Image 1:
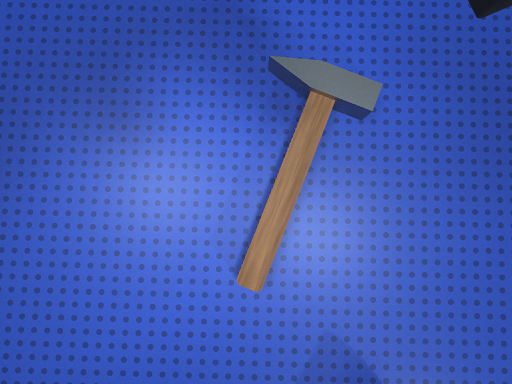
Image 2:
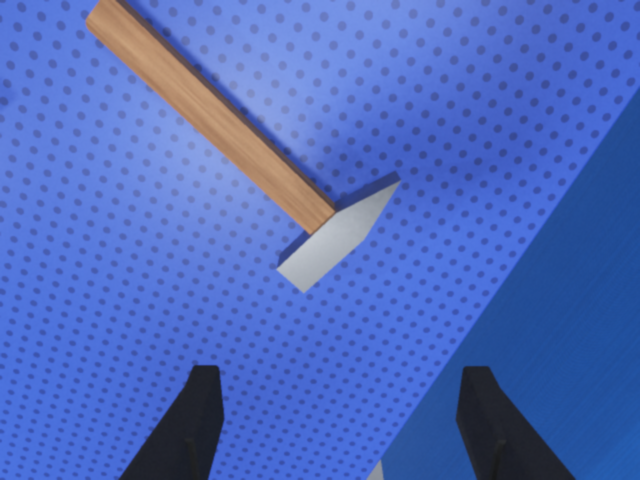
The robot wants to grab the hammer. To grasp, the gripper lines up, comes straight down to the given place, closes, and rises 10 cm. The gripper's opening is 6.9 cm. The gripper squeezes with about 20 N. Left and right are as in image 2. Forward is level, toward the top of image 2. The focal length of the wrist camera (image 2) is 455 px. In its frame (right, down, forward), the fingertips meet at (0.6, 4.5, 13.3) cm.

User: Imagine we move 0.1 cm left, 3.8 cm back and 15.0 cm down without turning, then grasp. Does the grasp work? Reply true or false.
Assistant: false

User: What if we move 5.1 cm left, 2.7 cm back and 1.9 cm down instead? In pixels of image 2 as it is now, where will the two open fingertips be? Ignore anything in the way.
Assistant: (96, 415) and (291, 416)

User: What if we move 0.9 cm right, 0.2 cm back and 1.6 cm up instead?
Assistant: (244, 441) and (508, 442)
